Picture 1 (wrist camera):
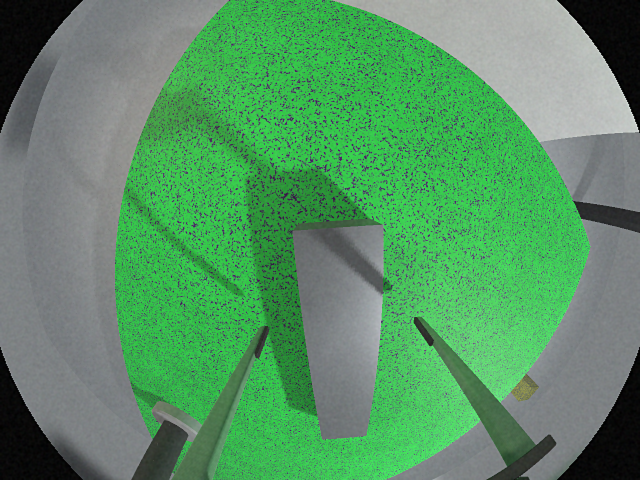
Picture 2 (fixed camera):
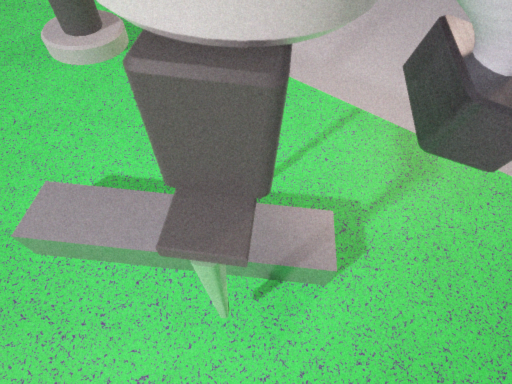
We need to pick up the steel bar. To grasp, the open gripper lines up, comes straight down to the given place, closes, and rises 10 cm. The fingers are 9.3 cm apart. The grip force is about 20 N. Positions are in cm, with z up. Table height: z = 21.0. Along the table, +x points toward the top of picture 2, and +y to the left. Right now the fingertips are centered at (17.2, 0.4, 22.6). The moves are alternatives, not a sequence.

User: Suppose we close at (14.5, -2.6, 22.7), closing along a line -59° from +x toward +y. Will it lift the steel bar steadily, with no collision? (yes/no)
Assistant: no

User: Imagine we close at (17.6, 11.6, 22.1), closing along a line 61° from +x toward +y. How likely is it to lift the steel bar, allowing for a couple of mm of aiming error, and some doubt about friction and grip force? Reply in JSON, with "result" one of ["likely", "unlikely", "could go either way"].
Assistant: {"result": "unlikely"}

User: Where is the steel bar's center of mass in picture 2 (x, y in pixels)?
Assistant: (184, 232)
